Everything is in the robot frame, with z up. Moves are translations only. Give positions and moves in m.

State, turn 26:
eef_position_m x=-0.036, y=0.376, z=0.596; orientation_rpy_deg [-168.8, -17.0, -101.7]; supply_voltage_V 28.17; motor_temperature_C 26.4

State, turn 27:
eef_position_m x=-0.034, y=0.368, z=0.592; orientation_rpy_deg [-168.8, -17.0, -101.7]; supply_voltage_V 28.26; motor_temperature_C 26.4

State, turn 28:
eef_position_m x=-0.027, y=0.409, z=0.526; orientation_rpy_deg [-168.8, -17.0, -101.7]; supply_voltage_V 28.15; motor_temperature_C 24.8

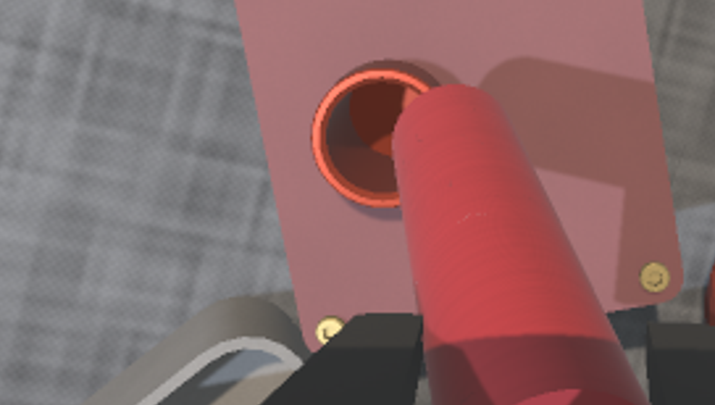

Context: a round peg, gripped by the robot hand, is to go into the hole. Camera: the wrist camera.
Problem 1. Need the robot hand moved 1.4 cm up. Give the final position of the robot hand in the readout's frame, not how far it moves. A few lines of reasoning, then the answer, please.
Now at x=-0.027, y=0.409, z=0.526
Move by x=0.000, y=0.000, z=0.014
x: -0.027 + 0.000 = -0.027
y: 0.409 + 0.000 = 0.409
z: 0.526 + 0.014 = 0.540
So: x=-0.027, y=0.409, z=0.540
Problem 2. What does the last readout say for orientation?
[-168.8, -17.0, -101.7]
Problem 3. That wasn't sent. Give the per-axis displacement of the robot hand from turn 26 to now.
x=0.009, y=0.033, z=-0.070
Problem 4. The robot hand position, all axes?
x=-0.027, y=0.409, z=0.526
